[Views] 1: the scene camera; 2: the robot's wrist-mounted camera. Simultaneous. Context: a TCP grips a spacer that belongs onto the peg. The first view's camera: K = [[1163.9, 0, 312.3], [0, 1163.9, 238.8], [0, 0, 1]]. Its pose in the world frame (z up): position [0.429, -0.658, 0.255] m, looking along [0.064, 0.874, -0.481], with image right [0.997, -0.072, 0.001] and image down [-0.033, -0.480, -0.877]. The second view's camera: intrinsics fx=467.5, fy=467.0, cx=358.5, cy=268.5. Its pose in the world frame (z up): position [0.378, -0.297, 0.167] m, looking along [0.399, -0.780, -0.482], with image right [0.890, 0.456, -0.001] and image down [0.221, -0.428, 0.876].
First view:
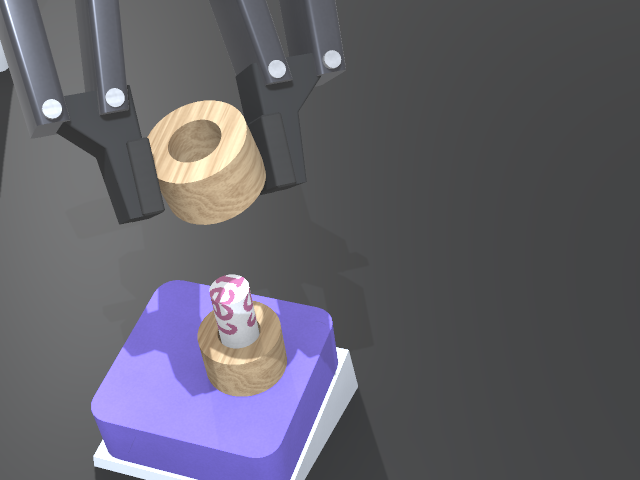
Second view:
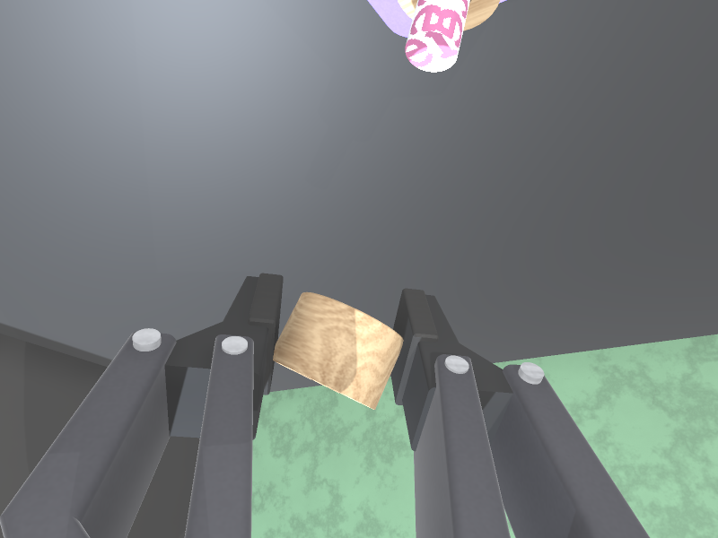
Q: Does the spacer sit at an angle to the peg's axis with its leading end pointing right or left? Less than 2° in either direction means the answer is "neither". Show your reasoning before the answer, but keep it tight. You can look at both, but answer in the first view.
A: Leading end at [216, 183]
10 mm back along its center line: [203, 158]
If it were straight, that would be at [209, 154]
The difference has a component of 7.0 px left
At about 4.01 px/mm, that's 7.0 / 4.01 = 1.7 mm
Its rear end leans asin(1.7 / 10) = 10° that way, so its leading end points right
Answer: Right

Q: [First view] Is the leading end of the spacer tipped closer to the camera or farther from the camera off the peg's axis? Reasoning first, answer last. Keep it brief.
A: Leading end at [216, 183]
10 mm back along its center line: [203, 158]
If it were straight, that would be at [209, 154]
The difference has a component of 2.1 px closer to the camera
At about 2.59 px/mm, that's 2.1 / 2.59 = 0.8 mm
Its rear end leans asin(0.8 / 10) = 5° that way, so its leading end points farther from the camera
Answer: Farther

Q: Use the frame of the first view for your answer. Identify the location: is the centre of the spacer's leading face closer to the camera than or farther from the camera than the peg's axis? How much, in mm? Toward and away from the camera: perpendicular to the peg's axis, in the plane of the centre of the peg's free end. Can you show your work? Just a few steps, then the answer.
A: The first view: leading end at [216, 183], peg at [229, 289]
The second view: leading end at [352, 318], peg at [431, 52]
Let g be the gap along the axis, d the offset away from the first view's camera, and s the offset to the right in the first view
s ≈ 3.1 mm
In the first view it looks 27.1 mm out along the axis: 0.69 g + 0.73 d = 27.1
In the second view it looks 58.9 mm out along the axis: 0.73 g - 0.65 d + 0.19 s = 58.9
Solving: g = 61.3 mm, d = -20.8 mm
Answer: 20.8 mm closer
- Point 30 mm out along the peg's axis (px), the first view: [212, 219]
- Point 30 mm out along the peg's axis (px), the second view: [403, 163]
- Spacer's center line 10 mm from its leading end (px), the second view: [334, 356]
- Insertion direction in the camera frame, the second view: [0.24, -0.93, 0.29]
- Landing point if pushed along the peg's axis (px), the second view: [407, 105]
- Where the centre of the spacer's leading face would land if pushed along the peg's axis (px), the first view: [250, 336]

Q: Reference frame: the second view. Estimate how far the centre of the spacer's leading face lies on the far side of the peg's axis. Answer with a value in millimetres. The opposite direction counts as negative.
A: 20.7

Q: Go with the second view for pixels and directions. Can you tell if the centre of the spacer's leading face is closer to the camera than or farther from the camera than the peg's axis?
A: Farther
